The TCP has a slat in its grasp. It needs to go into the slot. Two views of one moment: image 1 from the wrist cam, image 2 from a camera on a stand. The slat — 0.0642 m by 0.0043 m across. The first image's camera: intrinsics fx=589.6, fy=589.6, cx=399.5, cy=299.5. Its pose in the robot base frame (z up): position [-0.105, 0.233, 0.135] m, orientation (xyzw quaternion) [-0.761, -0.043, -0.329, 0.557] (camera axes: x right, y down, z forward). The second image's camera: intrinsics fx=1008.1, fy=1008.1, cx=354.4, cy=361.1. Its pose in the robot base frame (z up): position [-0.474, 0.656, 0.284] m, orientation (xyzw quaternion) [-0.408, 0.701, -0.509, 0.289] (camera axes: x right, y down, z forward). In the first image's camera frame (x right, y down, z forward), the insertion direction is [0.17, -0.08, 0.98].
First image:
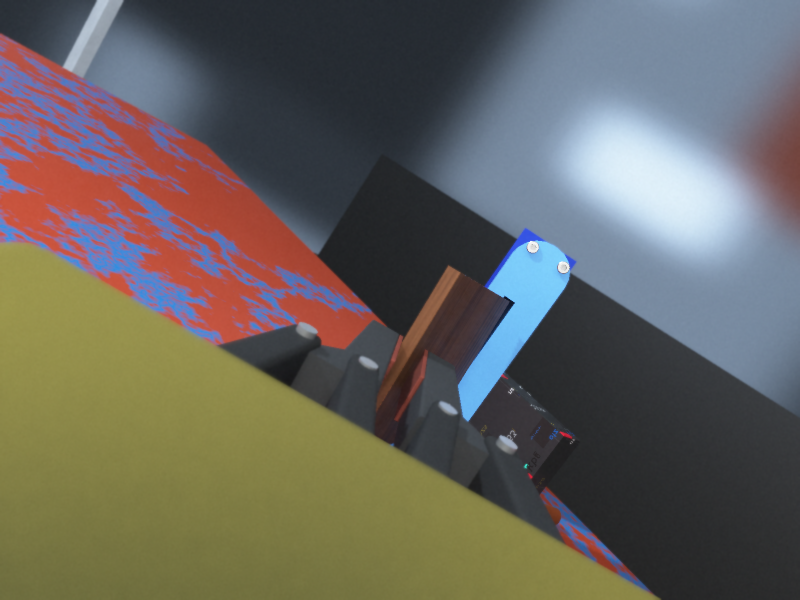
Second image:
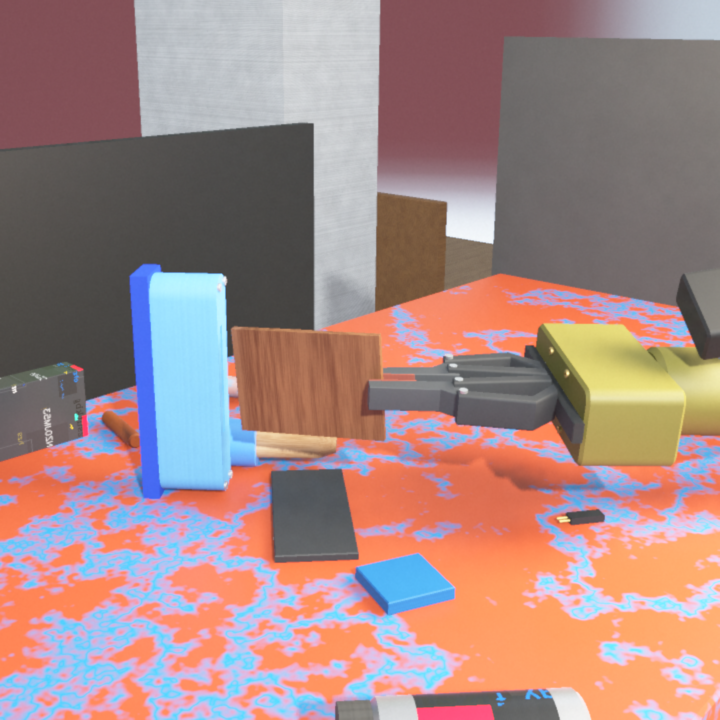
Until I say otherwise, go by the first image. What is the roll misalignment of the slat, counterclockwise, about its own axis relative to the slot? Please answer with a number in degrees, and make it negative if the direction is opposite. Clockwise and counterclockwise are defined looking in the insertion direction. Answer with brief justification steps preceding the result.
Across its leading end, its midline runs from (427, 425) to (505, 299)
Matched to the slot, that would run from (423, 422) to (509, 301)
So it's rolled about 4° counterclockwise
Answer: +4

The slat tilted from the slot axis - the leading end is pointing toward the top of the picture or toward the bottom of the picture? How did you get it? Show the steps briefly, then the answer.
Leading end at (465, 363)
50 mm back along its center line: (433, 364)
If it were straight, that would be at (456, 389)
The difference has a component of 24.0 px toward the top of the picture
At about 2.85 px/mm, that's 24.0 / 2.85 = 8.4 mm
Its rear end leans asin(8.4 / 50) = 10° that way, so its leading end points toward the bottom of the picture
Answer: down

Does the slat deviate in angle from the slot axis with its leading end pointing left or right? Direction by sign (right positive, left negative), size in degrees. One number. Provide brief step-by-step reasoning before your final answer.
Leading end at (465, 363)
50 mm back along its center line: (433, 364)
If it were straight, that would be at (456, 389)
The difference has a component of 23.8 px left
At about 2.88 px/mm, that's 23.8 / 2.88 = 8.3 mm
Its rear end leans asin(8.3 / 50) = 10° that way, so its leading end points right
Answer: +10

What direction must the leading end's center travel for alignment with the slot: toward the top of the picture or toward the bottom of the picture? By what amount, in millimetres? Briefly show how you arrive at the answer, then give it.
Leading end at (465, 363), slot at (467, 359)
Gap along the axis ≈ 8.9 mm
Pushed straight in, it lands at (467, 359)
Its miss has a component of 0.2 px toward the top of the picture
Scale that way ≈ 2.23 px/mm
Offset = 0.2 / 2.23 = 0.1 mm
Answer: down, 0.1 mm
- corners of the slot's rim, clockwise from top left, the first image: (504, 295), (515, 302), (430, 421), (421, 414)
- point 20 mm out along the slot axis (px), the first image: (464, 368)
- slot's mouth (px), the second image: (222, 379)
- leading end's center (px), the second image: (237, 379)
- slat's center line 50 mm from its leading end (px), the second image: (318, 384)
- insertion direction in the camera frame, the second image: [-1.00, -0.03, 0.05]
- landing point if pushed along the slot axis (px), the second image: (222, 378)
